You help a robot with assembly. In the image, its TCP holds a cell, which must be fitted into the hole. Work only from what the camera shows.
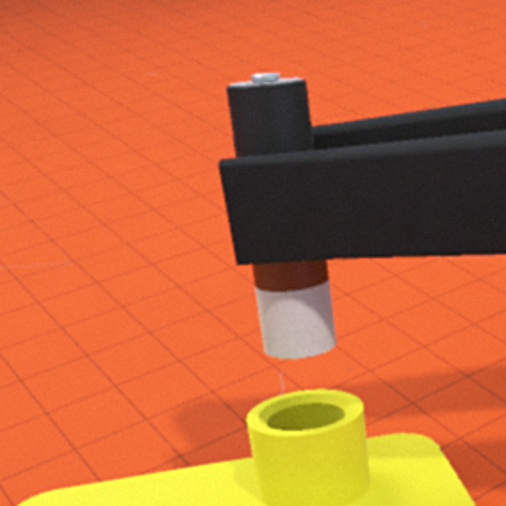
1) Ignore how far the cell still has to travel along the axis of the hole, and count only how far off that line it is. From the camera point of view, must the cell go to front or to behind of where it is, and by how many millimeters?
To behind, 5.0 mm

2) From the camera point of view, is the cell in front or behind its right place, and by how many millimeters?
In front, 5.0 mm

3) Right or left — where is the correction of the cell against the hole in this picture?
Left
